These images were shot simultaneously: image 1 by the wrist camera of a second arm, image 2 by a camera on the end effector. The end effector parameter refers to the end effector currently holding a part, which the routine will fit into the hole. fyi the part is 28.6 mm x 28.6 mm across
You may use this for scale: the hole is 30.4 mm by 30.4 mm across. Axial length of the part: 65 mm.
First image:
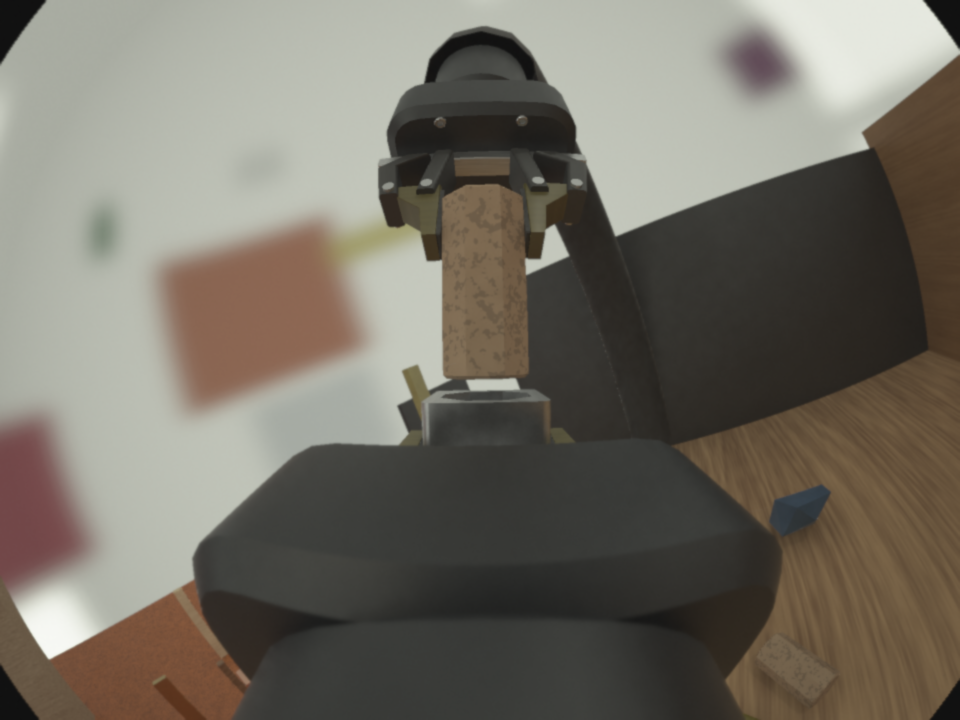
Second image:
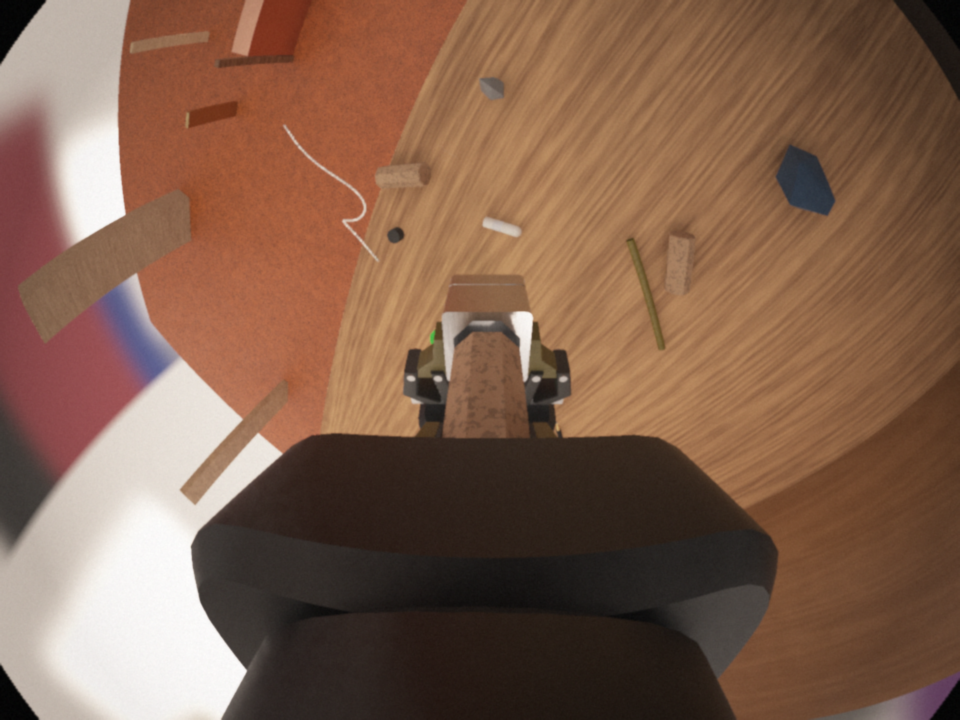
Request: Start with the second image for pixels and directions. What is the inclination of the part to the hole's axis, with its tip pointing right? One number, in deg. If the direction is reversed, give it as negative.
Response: 0
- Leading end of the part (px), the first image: (485, 377)
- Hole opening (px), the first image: (486, 395)
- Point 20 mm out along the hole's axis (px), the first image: (485, 338)
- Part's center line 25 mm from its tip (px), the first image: (484, 305)
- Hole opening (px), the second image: (487, 349)
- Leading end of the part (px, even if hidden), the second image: (486, 357)
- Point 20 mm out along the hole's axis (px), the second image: (486, 377)
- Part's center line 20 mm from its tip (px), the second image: (486, 387)
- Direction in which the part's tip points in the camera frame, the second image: [0.01, -0.60, 0.80]
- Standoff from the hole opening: 6.3 mm
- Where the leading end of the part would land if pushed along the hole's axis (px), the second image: (487, 349)
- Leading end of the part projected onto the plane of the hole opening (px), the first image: (486, 395)
